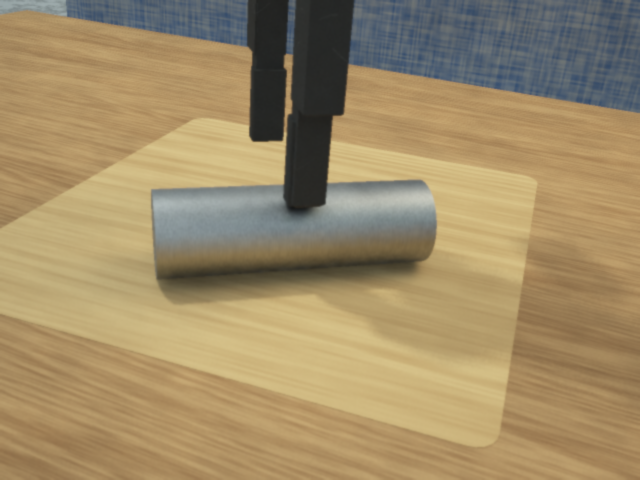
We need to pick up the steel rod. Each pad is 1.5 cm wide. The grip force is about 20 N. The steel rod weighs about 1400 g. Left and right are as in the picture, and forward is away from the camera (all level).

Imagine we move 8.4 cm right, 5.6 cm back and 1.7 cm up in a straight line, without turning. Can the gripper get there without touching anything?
Yes
